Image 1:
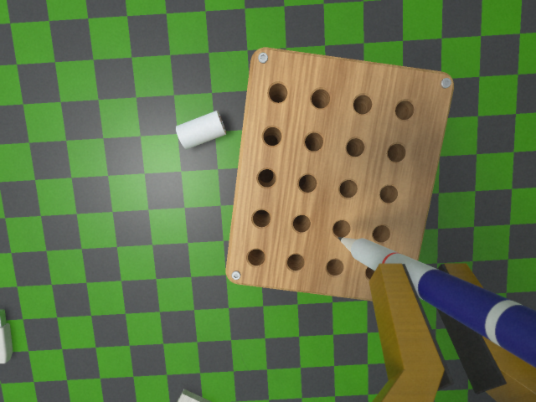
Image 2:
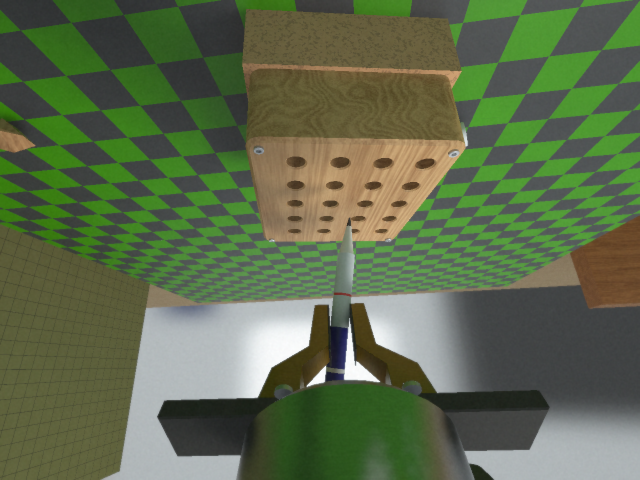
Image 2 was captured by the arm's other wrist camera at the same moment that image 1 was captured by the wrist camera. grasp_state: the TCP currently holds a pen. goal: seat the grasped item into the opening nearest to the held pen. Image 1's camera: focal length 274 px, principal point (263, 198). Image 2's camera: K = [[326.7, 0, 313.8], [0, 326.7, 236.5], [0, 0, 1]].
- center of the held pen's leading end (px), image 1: (338, 237)
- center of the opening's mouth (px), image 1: (342, 229)
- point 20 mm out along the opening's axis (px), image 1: (356, 240)
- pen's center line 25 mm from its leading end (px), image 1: (371, 254)
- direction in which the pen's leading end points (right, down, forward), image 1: [-0.15, -0.07, 0.99]
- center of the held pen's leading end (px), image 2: (349, 217)
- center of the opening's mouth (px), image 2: (334, 186)
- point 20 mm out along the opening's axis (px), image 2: (336, 223)
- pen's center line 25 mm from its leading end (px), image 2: (344, 268)
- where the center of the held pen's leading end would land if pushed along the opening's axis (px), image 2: (347, 186)
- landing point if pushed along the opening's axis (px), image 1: (328, 228)
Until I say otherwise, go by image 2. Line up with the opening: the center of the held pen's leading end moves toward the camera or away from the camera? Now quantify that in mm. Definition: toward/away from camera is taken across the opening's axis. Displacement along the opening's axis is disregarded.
0.7 mm toward
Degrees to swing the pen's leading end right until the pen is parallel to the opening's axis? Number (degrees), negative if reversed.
-9
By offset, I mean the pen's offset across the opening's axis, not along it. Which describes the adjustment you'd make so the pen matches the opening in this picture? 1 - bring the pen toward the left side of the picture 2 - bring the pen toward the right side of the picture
1
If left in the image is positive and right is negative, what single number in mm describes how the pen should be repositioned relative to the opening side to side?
+6.3 mm
